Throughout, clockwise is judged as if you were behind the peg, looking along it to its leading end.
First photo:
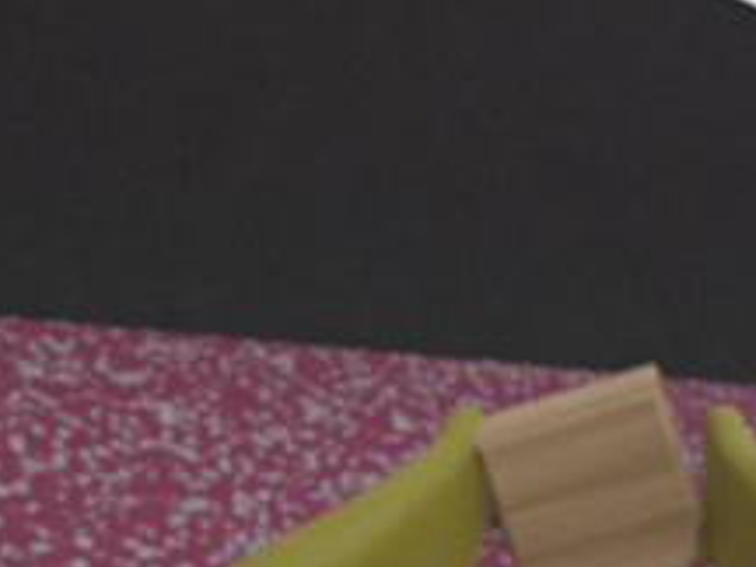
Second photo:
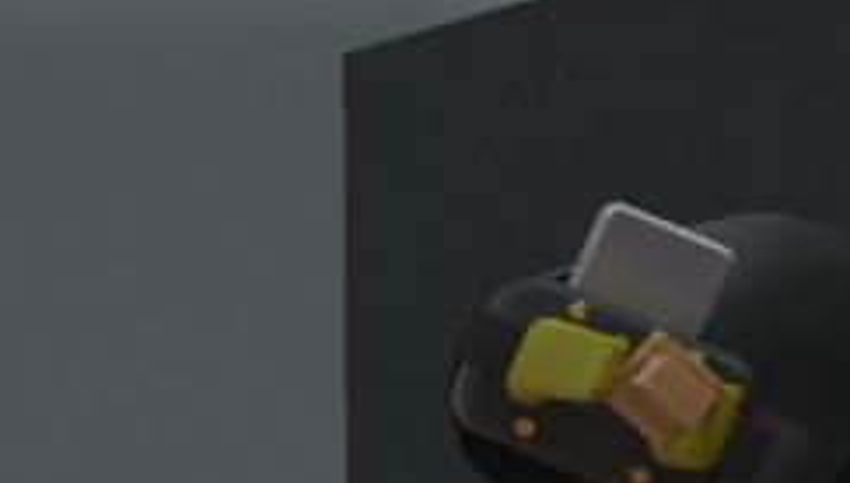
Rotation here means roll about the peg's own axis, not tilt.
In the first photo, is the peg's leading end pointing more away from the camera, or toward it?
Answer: away
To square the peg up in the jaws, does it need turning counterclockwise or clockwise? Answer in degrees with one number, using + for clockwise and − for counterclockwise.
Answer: 18
